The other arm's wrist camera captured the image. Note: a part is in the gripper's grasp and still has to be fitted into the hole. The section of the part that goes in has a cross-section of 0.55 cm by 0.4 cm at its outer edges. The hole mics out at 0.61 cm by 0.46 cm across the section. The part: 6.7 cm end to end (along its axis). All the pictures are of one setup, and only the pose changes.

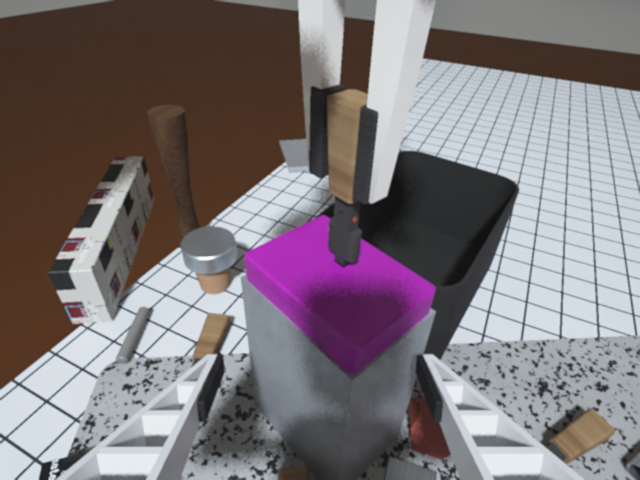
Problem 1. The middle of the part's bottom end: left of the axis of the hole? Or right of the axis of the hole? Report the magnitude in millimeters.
0.0 mm
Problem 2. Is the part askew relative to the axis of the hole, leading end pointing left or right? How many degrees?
0°
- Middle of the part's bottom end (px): (342, 261)

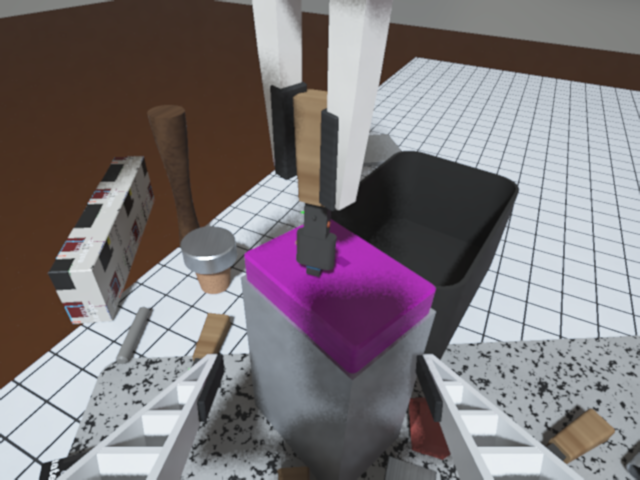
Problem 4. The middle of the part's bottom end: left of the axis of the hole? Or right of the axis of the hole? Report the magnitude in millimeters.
Left, 10.8 mm
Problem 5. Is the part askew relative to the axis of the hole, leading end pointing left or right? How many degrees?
Left, 1°
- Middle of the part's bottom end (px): (314, 272)

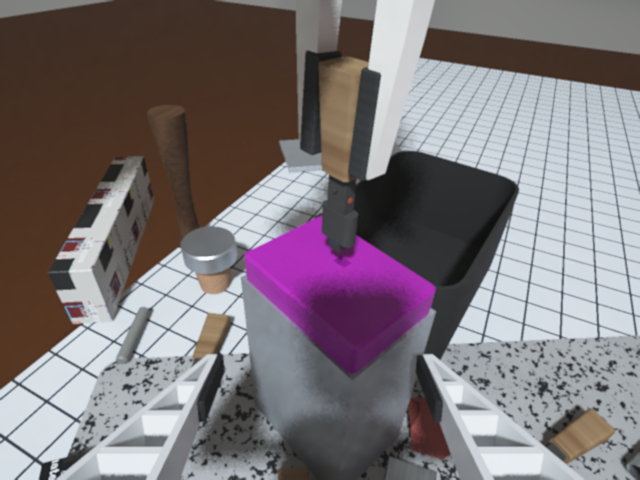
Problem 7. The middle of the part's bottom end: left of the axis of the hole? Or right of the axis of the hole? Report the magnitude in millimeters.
Left, 2.5 mm
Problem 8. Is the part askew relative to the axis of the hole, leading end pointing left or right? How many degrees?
0°
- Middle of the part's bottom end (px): (337, 247)

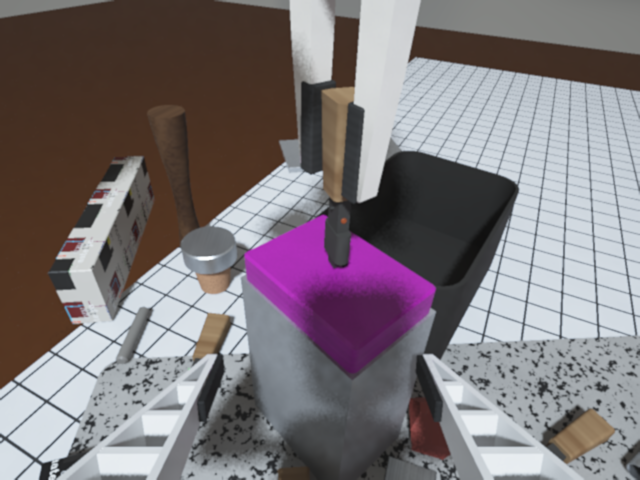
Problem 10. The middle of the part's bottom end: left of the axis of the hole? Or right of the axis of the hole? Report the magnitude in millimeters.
Left, 2.9 mm
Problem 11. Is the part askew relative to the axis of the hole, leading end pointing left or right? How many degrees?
0°
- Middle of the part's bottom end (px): (334, 263)

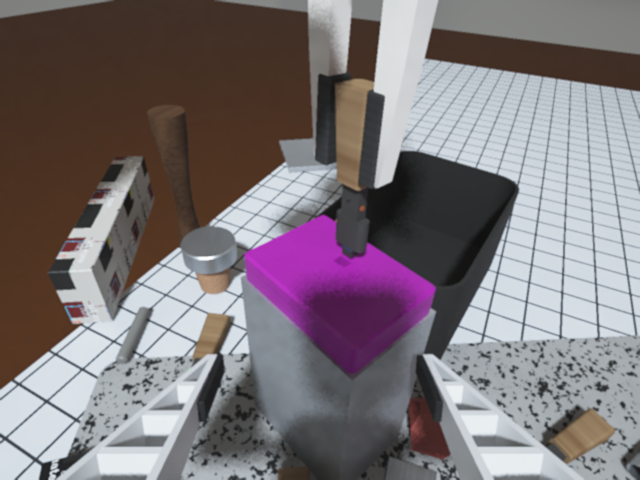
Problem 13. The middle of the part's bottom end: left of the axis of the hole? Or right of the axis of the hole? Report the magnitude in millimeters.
Right, 2.8 mm
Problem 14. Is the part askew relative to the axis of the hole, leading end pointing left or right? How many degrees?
Right, 1°
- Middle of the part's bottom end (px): (349, 253)

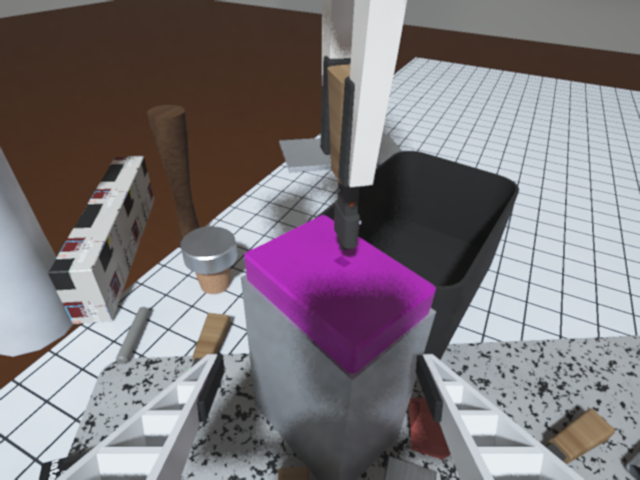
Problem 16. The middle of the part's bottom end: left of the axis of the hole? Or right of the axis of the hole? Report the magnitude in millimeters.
Right, 0.4 mm
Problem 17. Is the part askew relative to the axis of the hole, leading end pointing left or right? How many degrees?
Right, 1°
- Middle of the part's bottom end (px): (344, 245)

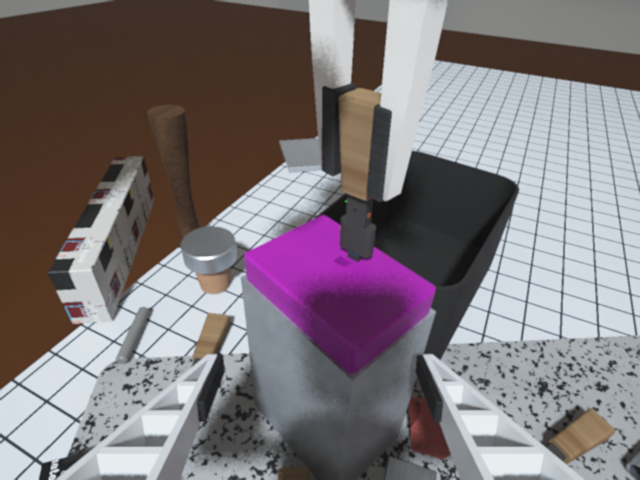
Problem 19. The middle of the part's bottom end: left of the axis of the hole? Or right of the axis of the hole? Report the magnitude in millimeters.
Right, 5.3 mm
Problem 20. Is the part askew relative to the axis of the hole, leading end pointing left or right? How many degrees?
Right, 1°
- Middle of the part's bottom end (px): (355, 257)

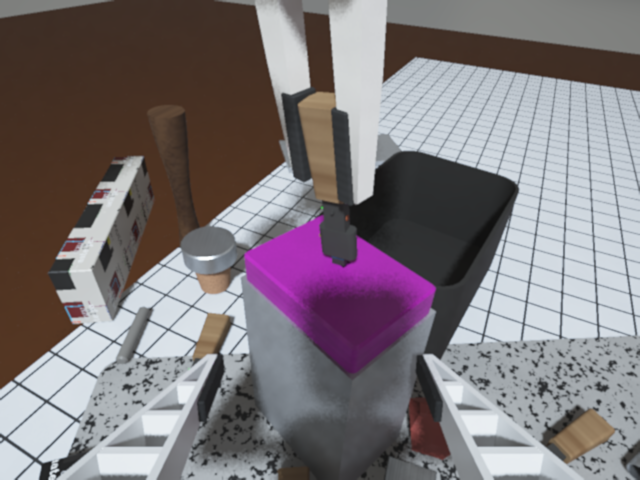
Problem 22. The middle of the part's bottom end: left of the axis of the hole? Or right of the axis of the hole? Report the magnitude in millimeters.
Left, 0.8 mm
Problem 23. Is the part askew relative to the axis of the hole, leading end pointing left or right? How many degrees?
Right, 7°
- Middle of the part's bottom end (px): (340, 261)
